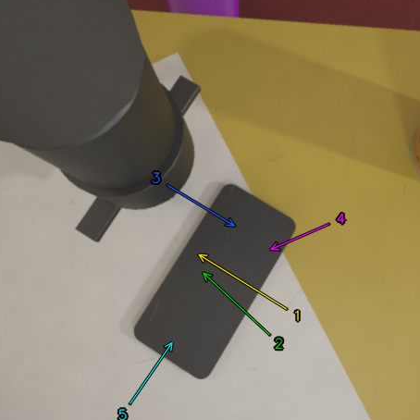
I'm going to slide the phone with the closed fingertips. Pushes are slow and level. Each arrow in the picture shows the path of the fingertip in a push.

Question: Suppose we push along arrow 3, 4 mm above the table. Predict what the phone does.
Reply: It slides, and turns clockwise by about 20° (seen from above).
